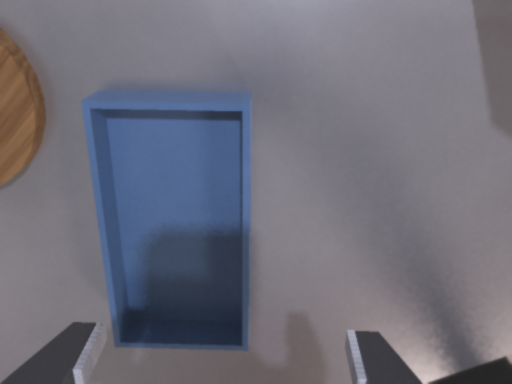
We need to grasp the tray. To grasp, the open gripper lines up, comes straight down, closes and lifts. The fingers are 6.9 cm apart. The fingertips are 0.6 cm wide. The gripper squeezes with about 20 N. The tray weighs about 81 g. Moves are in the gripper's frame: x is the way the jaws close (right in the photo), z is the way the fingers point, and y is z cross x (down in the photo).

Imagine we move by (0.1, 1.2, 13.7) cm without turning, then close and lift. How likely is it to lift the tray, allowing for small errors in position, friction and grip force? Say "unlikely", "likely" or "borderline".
borderline

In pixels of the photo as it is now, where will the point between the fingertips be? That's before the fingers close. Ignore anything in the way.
(248, 186)

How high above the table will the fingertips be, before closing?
2.4 cm
